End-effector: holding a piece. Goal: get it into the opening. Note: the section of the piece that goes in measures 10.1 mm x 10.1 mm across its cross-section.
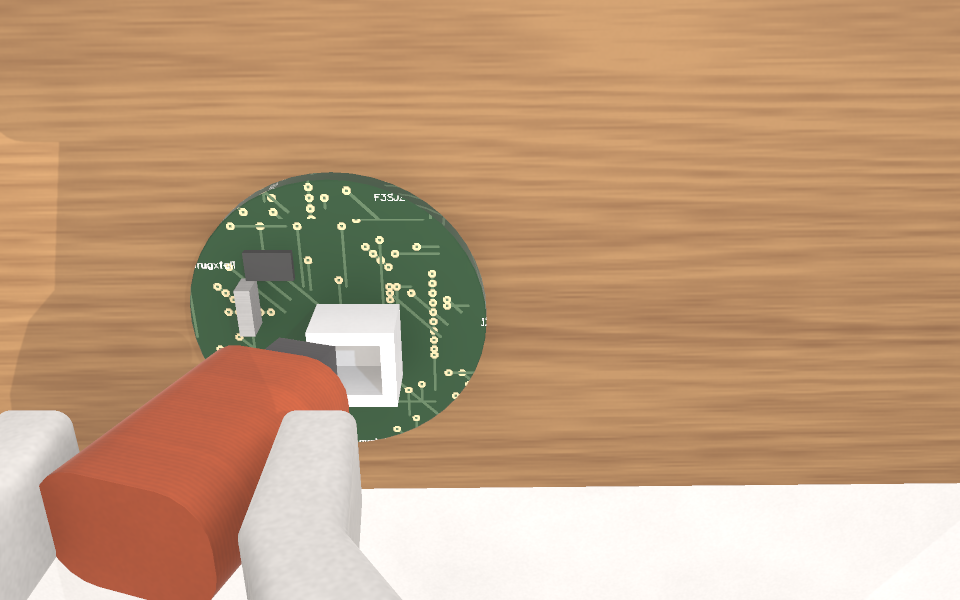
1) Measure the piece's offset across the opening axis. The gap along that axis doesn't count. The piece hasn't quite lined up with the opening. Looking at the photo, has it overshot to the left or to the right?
It has overshot to the left.
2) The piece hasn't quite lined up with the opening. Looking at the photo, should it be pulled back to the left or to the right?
It should be pulled back to the right.
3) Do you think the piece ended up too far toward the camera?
Yes
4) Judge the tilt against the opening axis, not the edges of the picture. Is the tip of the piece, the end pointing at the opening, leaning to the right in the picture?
Yes
